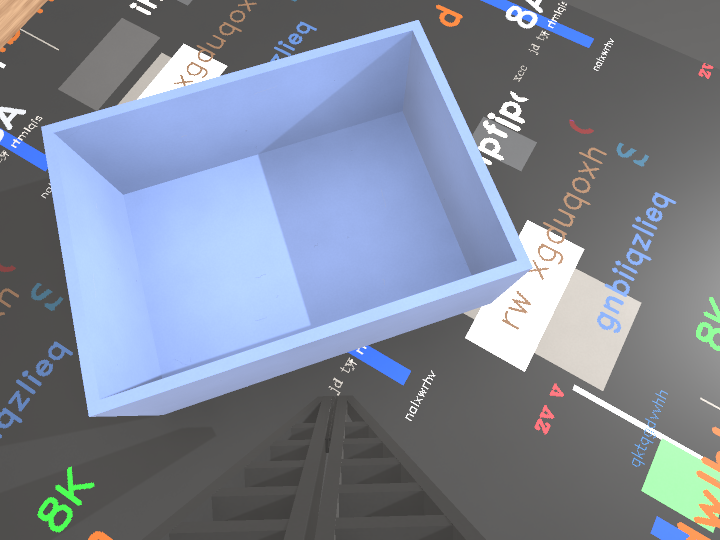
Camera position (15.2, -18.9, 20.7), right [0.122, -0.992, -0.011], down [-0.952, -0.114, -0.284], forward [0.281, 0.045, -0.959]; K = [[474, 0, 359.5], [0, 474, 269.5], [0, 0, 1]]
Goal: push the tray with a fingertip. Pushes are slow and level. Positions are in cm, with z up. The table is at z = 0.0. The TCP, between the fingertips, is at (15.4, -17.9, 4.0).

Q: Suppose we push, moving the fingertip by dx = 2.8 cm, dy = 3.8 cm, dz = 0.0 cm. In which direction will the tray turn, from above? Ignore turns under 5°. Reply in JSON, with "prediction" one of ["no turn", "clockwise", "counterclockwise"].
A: {"prediction": "clockwise"}

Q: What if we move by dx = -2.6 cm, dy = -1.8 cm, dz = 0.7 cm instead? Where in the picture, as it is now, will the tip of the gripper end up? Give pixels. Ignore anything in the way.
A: (379, 497)

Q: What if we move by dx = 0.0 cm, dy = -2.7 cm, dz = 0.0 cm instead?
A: (413, 412)

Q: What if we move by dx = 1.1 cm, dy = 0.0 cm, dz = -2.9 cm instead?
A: (343, 376)
